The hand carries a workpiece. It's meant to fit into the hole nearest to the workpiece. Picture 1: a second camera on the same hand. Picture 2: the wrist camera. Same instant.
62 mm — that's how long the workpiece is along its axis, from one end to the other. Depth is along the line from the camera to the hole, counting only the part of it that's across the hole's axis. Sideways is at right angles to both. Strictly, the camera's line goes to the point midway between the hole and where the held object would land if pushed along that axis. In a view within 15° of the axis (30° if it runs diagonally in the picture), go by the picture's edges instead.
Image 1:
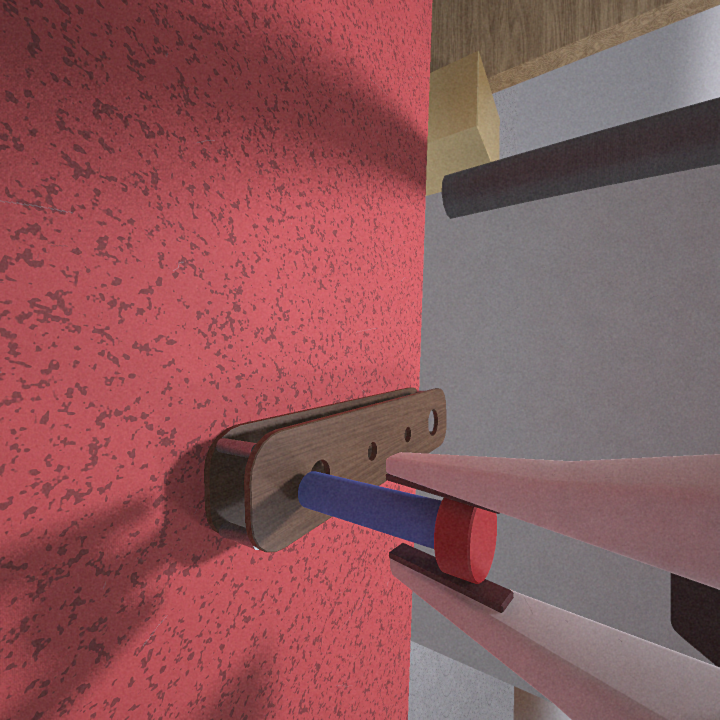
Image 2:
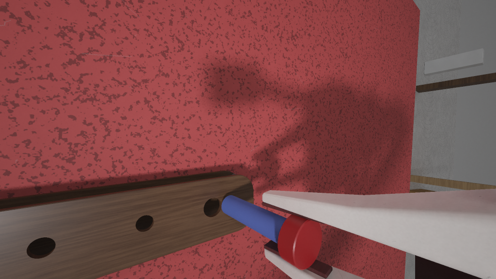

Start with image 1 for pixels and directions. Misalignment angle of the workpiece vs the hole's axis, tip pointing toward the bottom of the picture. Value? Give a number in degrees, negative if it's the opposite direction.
-1.4
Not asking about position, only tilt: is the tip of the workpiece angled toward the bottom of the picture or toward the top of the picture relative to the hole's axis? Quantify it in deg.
1.4° up
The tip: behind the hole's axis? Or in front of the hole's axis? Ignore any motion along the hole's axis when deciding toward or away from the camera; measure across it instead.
In front
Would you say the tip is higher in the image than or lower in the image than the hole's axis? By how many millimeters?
5.1 mm lower
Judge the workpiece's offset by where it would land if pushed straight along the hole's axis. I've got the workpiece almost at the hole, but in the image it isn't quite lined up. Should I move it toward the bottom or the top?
top
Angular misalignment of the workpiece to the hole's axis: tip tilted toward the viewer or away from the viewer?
Away
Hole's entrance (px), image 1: [320, 476]
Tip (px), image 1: [310, 489]
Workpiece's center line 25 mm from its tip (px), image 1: [367, 504]
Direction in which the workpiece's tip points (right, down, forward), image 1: [-0.79, 0.02, 0.61]
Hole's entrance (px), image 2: [212, 207]
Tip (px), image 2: [229, 204]
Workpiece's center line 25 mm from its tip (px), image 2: [253, 216]
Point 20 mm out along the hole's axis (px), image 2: [227, 217]
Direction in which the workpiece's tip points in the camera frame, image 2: [-0.63, -0.02, 0.77]
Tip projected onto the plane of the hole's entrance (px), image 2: [226, 202]
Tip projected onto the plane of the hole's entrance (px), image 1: [302, 487]
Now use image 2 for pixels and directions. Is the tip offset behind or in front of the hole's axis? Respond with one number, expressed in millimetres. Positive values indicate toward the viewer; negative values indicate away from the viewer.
-7.5
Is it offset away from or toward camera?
Away
